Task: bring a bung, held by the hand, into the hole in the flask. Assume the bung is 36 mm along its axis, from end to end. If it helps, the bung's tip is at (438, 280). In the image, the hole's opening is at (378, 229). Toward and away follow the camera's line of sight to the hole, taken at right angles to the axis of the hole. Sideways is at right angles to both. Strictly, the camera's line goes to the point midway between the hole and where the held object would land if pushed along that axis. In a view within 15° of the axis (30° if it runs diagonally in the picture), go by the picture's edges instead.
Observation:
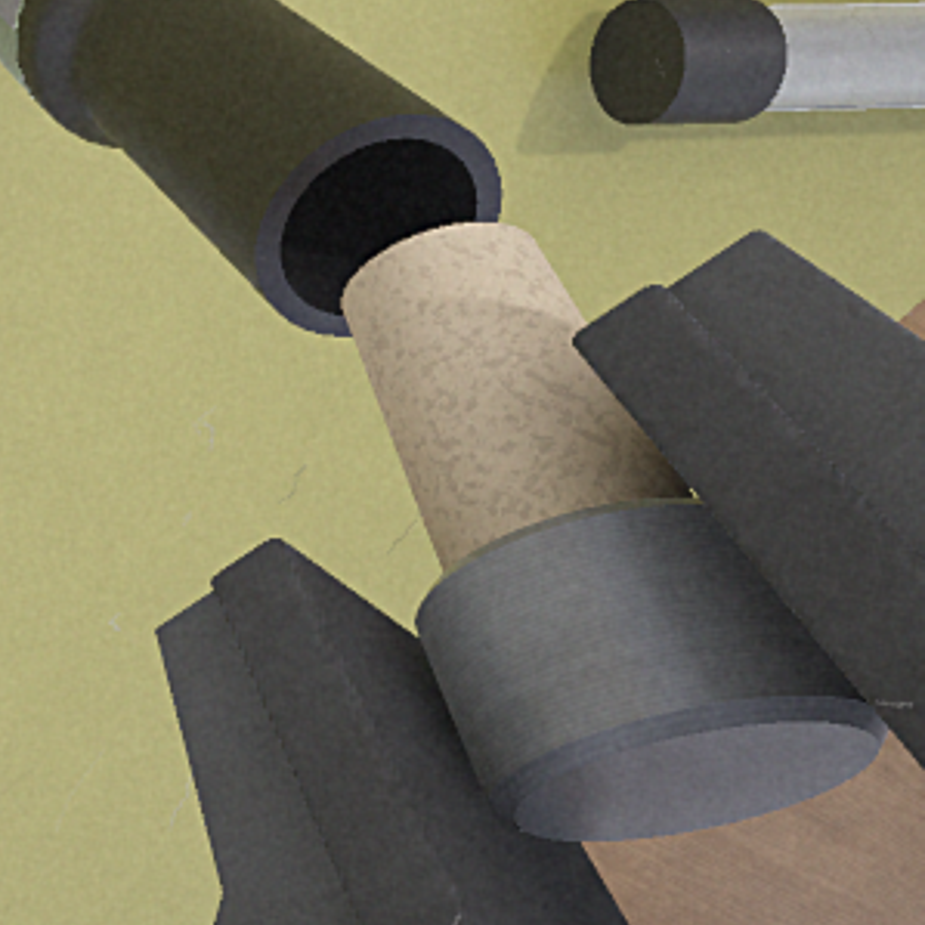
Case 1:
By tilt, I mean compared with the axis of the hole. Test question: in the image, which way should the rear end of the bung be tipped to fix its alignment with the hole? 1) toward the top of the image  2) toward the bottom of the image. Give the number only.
1
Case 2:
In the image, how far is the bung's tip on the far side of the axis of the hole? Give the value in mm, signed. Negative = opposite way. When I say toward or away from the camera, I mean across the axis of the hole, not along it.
-1.1
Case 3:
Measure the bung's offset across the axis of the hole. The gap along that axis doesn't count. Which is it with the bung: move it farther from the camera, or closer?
Move it farther from the camera, 1.1 mm.
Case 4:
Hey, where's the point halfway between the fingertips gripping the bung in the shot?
(525, 527)
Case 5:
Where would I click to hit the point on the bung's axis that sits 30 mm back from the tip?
(640, 687)
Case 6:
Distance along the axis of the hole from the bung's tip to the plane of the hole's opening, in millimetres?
9.1 mm
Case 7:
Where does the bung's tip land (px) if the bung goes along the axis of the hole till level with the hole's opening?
(369, 222)
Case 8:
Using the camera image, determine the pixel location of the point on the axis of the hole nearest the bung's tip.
(447, 288)
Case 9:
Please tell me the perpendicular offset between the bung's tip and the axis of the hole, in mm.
1.1 mm
